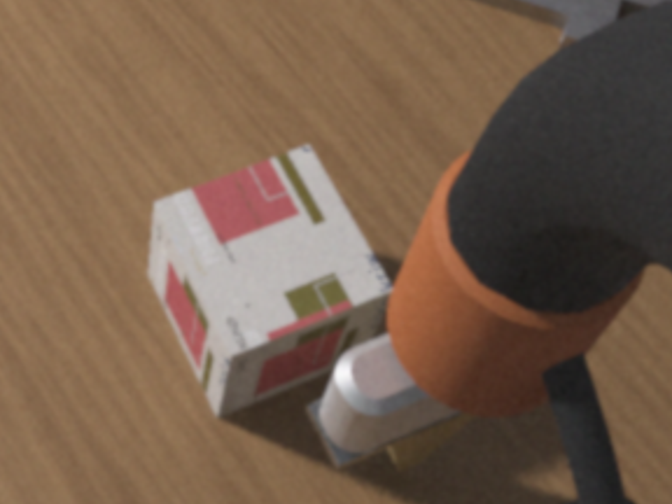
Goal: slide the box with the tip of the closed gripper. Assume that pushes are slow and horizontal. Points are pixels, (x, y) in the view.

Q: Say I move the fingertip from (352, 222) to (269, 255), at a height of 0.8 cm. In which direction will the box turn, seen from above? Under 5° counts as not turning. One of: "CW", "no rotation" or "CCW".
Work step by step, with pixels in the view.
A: In the view, it goes mostly left.
The center of mass is at (262, 281). Projected to the push's height, it's at (256, 307).
The push's line passes above the center of mass.
Pushing left, above the center of mass, turns it counterclockwise.
Answer: CCW
